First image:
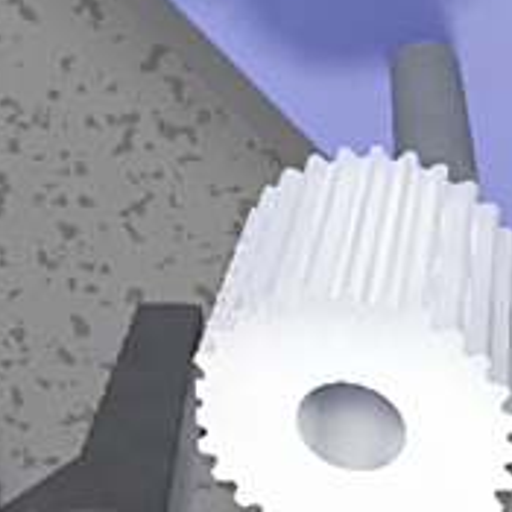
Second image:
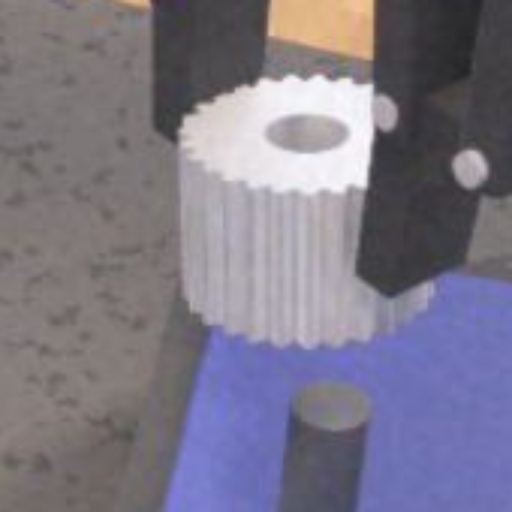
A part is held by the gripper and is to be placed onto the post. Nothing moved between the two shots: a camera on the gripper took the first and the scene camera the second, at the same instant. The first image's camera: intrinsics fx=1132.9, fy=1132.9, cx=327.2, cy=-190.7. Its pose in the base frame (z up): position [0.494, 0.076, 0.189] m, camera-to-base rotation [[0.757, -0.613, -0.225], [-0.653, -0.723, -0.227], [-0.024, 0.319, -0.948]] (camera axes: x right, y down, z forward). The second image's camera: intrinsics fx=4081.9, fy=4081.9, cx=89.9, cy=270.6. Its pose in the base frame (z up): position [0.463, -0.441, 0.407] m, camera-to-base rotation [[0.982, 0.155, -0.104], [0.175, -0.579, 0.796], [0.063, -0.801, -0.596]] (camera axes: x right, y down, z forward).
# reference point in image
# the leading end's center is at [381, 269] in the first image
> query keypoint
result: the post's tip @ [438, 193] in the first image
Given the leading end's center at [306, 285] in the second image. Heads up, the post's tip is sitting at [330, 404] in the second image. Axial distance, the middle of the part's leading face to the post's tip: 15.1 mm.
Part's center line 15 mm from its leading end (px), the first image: [362, 365]
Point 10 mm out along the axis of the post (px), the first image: [443, 245]
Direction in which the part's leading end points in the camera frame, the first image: [0.18, -0.30, 0.94]
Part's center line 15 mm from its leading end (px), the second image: [307, 187]
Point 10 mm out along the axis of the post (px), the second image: [338, 346]
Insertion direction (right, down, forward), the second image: [-0.06, 0.80, 0.60]
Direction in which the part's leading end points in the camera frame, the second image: [0.02, 0.87, 0.49]
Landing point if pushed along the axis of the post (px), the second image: [296, 373]
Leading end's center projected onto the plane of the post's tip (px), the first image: [378, 188]
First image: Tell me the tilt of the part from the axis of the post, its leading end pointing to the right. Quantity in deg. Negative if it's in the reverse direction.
+9
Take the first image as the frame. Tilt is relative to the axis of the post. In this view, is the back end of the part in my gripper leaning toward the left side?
Yes
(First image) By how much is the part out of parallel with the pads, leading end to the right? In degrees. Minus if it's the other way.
+9
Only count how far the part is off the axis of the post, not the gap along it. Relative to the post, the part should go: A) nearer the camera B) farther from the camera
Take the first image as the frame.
B
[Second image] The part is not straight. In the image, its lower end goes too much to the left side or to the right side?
right
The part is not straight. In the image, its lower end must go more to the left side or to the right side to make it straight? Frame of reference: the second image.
left
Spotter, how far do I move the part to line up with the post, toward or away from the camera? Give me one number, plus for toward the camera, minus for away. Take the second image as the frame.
+5.9 mm
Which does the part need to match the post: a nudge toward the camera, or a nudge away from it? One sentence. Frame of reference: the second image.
It needs a nudge toward the camera.
